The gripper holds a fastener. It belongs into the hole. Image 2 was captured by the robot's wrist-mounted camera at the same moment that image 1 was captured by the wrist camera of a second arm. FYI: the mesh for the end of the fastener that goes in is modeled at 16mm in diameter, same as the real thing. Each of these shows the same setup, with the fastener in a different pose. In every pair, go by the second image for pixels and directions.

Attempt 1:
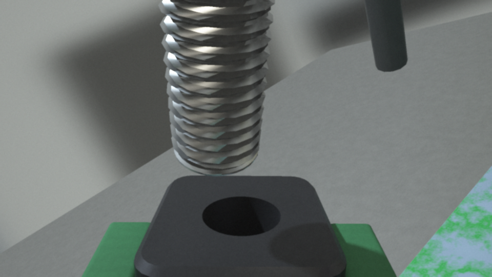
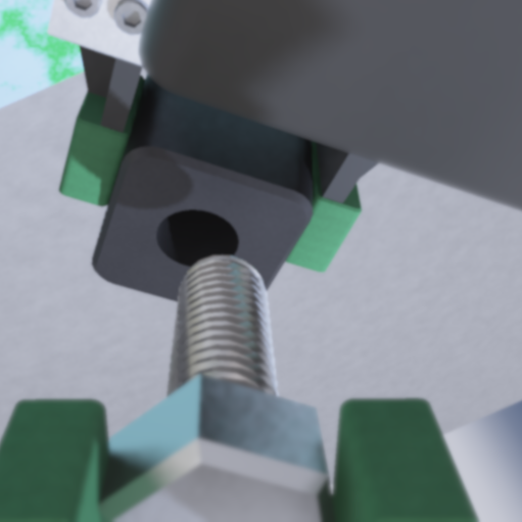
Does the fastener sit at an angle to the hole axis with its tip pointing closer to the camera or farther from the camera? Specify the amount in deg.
Farther, 21 degrees
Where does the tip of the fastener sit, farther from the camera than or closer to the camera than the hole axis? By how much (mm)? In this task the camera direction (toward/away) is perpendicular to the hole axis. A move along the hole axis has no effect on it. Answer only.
Closer, 5.0 mm
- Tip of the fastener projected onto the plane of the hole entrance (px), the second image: (229,226)

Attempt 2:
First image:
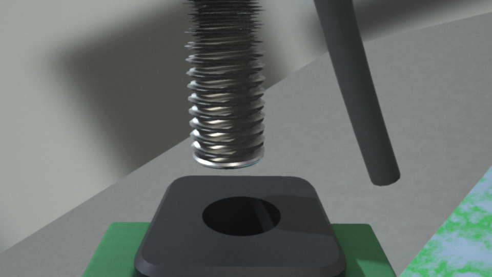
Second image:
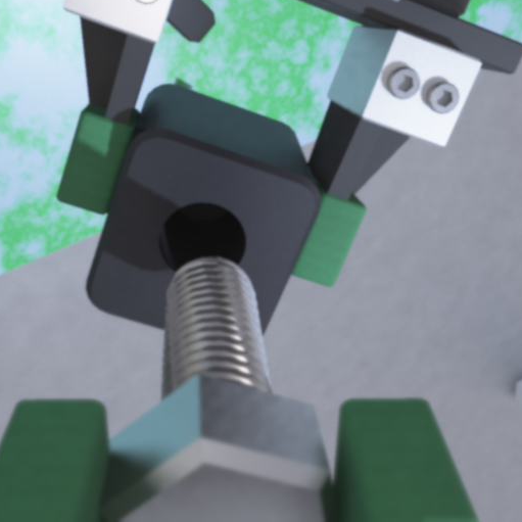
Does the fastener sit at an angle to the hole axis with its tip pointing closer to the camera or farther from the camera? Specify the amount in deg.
0 degrees
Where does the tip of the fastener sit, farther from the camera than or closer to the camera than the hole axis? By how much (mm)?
Farther, 4.7 mm
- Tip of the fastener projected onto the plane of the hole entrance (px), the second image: (210,264)
